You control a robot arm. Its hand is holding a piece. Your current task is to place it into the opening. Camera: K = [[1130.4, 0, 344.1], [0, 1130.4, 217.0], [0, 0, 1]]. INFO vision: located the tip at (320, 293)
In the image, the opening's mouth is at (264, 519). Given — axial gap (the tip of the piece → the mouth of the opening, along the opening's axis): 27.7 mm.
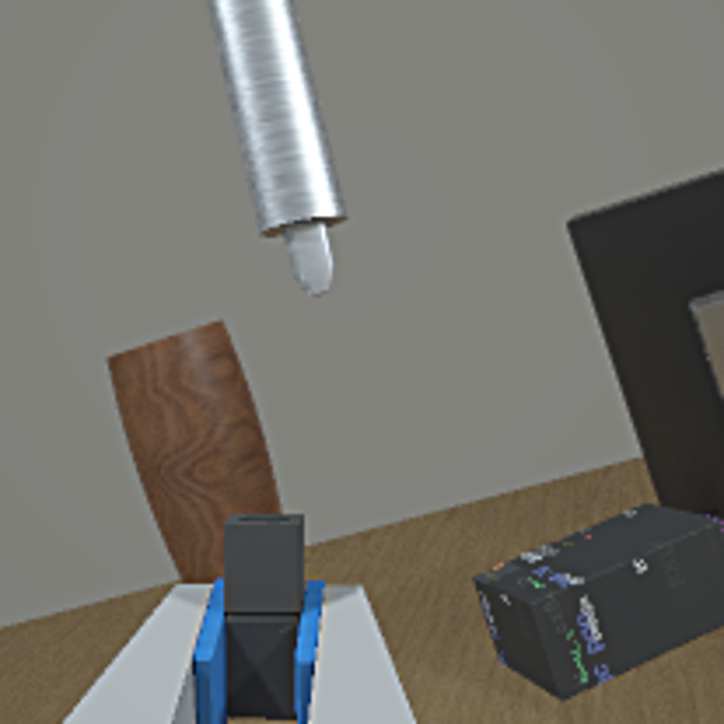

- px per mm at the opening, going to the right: 8.0
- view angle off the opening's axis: 76°
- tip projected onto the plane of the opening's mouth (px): (321, 503)

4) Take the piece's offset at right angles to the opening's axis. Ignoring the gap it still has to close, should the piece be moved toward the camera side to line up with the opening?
Yes

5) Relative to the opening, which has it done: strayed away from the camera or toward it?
away

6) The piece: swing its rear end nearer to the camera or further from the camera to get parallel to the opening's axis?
nearer

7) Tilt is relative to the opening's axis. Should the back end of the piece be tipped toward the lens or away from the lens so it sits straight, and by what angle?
Toward the lens, 16°

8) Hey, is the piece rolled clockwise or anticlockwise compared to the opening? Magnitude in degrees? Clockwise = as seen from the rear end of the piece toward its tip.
Can't tell exactly from this view: somewhere between 9° clockwise and 28° anticlockwise. A closer look or another angle would help.

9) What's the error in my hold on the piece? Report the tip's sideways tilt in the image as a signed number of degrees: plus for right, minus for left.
12°

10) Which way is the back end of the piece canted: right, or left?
It's canted left.
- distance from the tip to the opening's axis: 11 mm
